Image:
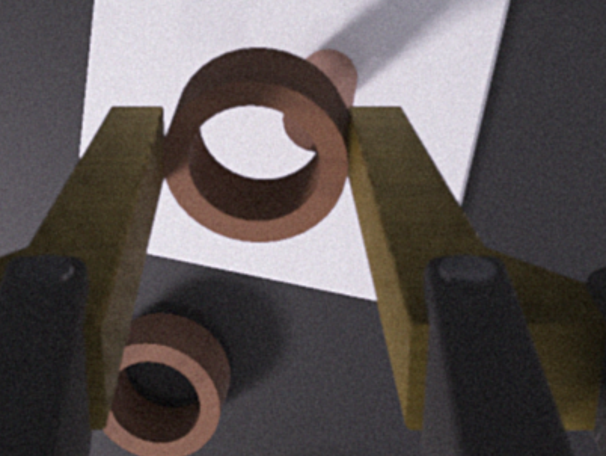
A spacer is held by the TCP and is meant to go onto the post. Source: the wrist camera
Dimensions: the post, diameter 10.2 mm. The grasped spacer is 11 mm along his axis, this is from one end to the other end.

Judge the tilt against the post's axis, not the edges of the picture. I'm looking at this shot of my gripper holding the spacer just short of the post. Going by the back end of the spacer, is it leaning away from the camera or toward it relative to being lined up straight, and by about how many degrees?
Away from the camera, 8°
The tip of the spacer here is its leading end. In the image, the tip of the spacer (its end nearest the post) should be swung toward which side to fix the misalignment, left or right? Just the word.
right
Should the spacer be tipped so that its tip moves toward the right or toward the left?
Its tip should move toward the right.
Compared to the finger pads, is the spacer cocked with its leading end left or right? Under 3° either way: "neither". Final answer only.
Right
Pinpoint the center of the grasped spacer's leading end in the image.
[261, 125]
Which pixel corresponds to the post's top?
[316, 120]
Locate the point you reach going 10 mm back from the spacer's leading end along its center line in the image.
[254, 160]
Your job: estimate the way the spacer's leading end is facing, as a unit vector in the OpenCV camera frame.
[0.09, -0.45, 0.89]
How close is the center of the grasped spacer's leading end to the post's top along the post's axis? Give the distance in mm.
5.5 mm
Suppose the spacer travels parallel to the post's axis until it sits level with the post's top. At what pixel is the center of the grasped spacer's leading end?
[266, 113]
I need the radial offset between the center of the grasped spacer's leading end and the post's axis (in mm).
7.4
